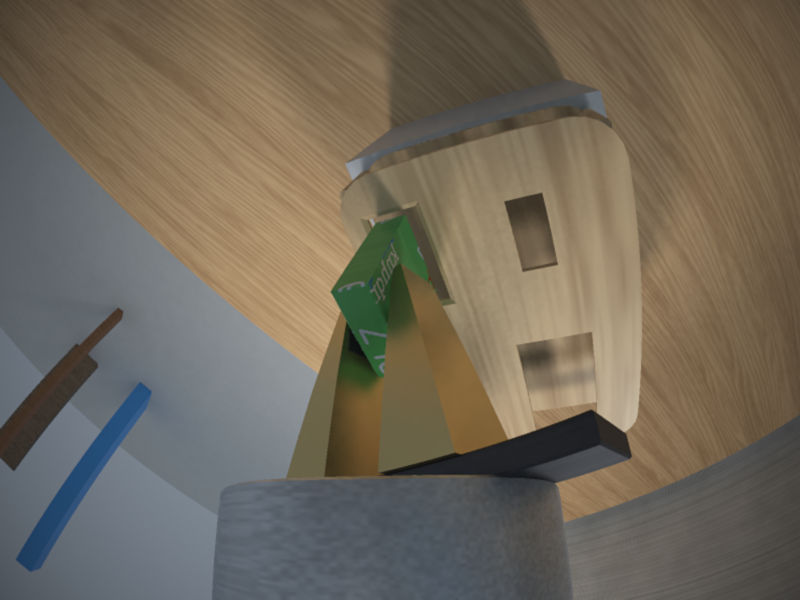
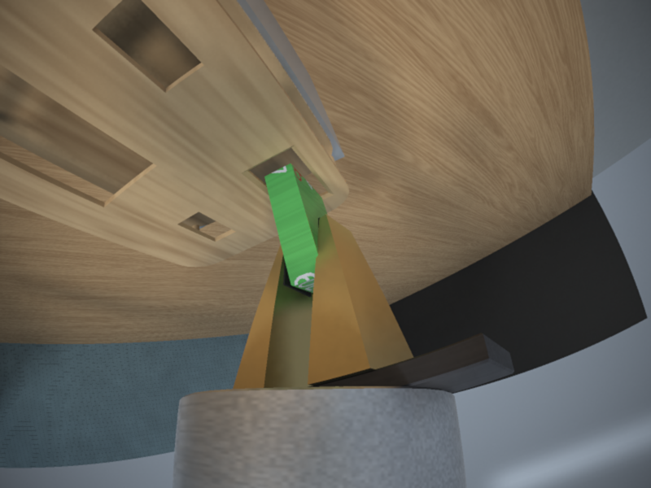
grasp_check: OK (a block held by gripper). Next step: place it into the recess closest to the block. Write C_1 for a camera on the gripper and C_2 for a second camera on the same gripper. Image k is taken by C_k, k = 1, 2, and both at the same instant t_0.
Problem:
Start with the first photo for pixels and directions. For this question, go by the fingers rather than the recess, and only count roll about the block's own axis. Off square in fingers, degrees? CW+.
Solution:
+20°
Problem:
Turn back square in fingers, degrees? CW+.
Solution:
-20°
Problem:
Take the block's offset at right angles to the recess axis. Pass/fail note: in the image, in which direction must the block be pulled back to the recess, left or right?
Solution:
Right
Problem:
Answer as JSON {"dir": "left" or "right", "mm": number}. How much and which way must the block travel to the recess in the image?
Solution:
{"dir": "right", "mm": 1.7}
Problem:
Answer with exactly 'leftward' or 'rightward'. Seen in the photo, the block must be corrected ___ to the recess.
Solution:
rightward
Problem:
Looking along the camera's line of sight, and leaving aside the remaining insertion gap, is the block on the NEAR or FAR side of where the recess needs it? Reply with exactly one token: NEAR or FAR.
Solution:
NEAR
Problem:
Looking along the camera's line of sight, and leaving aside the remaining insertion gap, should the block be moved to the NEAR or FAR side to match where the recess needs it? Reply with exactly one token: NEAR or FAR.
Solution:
FAR
